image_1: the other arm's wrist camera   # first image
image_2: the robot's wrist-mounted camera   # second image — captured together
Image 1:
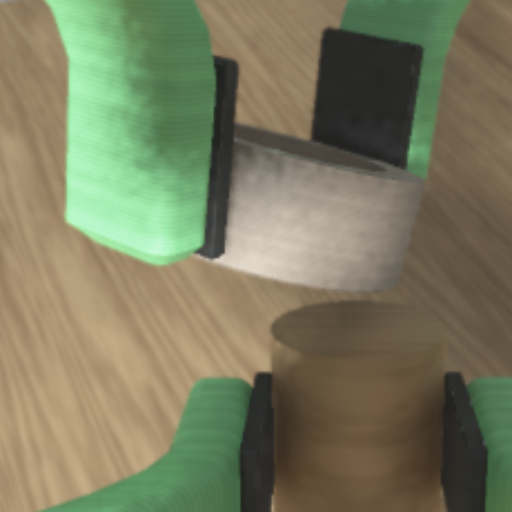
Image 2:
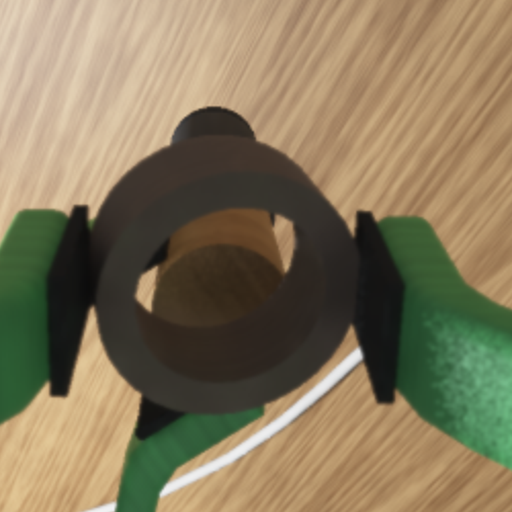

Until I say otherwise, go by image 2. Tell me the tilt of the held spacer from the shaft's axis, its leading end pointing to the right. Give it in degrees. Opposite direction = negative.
-12

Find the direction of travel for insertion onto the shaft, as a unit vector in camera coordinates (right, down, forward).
[0.00, -0.14, 0.99]

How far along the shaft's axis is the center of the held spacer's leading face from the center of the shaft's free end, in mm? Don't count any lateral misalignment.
8.1 mm

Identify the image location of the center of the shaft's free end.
(222, 313)

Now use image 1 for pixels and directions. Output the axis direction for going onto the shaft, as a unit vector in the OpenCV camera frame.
[0.00, 0.96, 0.27]

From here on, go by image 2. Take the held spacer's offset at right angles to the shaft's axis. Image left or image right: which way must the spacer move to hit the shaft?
Image right

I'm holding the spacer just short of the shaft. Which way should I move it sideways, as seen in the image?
Right.

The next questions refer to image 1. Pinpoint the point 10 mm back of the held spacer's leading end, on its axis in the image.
(286, 167)

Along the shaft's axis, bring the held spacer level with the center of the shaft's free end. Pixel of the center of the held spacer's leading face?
(267, 313)

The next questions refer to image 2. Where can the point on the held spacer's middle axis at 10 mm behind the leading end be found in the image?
(227, 287)

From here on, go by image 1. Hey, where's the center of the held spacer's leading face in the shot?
(265, 248)

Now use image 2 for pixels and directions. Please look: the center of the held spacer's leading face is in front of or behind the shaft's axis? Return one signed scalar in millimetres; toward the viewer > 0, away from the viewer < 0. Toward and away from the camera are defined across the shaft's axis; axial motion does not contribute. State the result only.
12.0

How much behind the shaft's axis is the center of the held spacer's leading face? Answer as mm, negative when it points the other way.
-12.0

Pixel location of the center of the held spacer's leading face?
(210, 249)

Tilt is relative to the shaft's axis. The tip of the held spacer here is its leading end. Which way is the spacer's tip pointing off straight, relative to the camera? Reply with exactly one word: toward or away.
toward

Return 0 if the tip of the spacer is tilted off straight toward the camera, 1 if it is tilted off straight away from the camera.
0

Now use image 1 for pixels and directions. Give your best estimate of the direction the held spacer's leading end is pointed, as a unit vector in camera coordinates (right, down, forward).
[-0.25, 0.95, 0.19]

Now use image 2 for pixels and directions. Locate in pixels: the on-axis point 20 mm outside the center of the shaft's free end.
(225, 375)

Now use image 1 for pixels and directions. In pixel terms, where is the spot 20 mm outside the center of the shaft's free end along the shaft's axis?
(359, 156)

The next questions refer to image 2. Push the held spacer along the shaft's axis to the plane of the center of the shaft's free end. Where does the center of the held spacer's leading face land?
(209, 232)

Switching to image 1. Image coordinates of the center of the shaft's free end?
(358, 327)

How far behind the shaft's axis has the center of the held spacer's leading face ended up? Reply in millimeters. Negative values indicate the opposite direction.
5.3

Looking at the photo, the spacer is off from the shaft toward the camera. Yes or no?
No

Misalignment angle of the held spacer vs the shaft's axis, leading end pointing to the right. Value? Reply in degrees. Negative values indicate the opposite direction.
-15

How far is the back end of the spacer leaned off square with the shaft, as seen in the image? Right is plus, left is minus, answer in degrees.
15°
